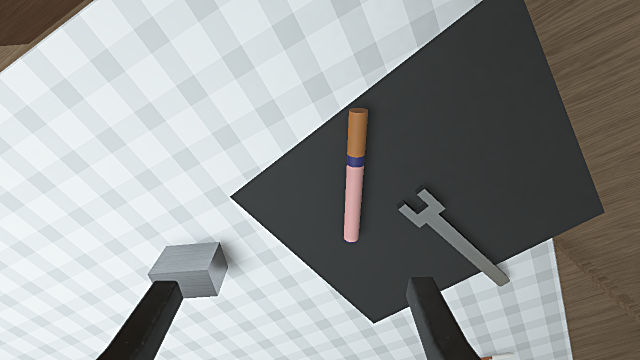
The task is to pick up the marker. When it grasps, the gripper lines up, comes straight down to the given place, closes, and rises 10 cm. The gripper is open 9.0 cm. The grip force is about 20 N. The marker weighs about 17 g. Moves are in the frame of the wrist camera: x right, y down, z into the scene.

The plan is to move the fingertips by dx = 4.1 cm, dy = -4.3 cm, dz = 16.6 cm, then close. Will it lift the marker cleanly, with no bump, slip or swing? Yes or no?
Yes

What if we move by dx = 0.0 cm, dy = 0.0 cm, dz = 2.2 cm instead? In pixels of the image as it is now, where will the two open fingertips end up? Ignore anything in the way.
(203, 272) and (393, 270)
